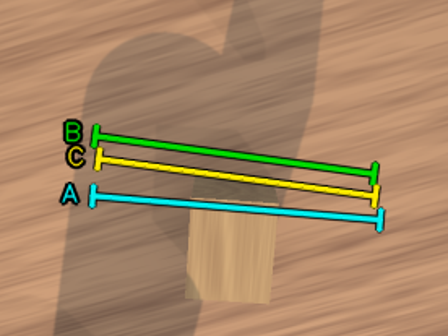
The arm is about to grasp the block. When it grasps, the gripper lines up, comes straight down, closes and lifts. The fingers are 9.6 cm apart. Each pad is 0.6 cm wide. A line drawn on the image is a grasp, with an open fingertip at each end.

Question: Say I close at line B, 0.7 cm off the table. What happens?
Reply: The fingers miss it, and close on air.
